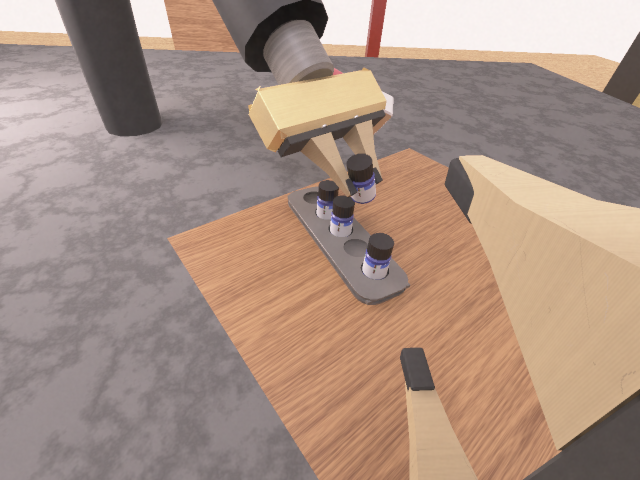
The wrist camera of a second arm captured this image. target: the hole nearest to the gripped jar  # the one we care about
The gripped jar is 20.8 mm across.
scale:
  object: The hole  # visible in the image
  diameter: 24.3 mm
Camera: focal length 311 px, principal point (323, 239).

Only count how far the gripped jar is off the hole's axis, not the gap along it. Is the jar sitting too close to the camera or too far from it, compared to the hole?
Too far

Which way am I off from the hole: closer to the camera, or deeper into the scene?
Deeper into the scene.

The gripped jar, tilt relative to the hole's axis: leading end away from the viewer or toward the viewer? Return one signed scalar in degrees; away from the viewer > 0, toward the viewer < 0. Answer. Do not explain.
14.3

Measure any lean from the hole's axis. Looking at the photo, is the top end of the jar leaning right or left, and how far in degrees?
Left, 12.0°

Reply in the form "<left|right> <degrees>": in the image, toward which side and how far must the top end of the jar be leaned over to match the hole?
right 12.0
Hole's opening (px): (356, 247)
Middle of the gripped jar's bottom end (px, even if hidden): (363, 196)
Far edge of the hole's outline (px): (358, 239)
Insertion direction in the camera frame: [-0.05, 0.74, 0.67]
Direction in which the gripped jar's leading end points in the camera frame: [0.20, 0.58, 0.79]
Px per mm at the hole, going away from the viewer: 0.7
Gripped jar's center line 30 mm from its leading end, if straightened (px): (369, 164)
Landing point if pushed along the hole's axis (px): (357, 235)
